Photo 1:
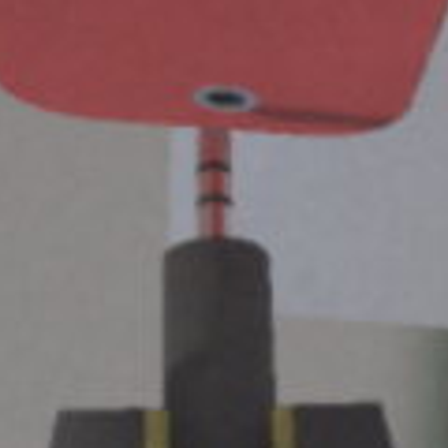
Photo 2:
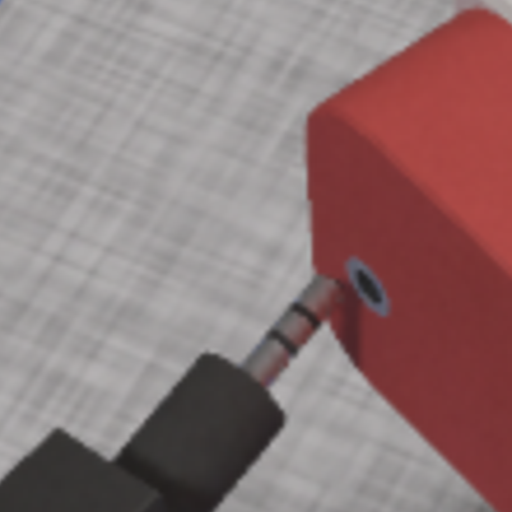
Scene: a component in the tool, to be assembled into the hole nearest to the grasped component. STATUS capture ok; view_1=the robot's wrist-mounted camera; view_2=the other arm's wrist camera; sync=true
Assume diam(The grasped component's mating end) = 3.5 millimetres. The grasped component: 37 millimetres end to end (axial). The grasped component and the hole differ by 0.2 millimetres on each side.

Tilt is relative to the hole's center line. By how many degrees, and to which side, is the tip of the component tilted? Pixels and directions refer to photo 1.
6° to the left
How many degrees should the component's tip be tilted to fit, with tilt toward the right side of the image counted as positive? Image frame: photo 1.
6°
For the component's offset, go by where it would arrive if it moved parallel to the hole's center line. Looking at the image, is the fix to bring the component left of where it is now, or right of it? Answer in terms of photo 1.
The fix is to bring it right.
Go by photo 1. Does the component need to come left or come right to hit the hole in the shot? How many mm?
Right, 1.0 mm
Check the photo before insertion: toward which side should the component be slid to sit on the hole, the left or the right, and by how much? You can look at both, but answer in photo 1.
The right, 1.0 mm
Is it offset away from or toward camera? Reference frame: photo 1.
Away
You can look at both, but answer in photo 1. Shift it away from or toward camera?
Toward
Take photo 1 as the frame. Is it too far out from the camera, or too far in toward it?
Too far out from the camera, 2.0 mm.
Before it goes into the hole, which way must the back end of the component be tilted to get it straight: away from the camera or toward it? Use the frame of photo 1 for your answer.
The back end must be tilted 14° away from the camera.
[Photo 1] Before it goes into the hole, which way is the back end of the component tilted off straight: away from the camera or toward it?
The back end is tilted 14° toward the camera.
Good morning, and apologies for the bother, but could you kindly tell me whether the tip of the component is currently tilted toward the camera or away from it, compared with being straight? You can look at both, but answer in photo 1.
Away
